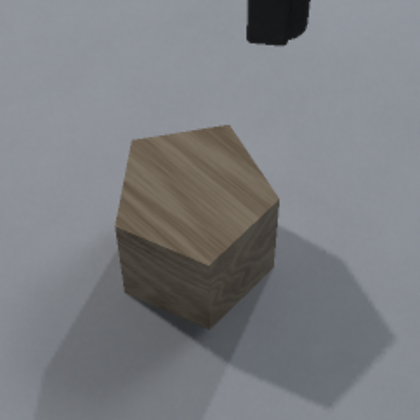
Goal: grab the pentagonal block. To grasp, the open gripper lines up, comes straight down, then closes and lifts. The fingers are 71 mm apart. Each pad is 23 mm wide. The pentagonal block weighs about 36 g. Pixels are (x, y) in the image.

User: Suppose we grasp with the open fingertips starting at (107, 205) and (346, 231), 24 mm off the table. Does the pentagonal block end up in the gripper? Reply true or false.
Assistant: true
